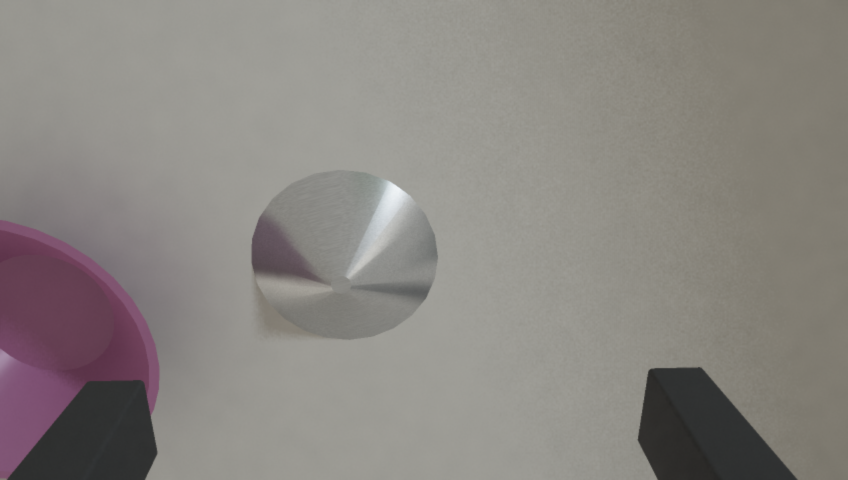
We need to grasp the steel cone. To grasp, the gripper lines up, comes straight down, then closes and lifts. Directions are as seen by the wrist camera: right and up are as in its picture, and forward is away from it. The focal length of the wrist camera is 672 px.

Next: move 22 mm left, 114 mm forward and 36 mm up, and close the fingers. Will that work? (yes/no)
no
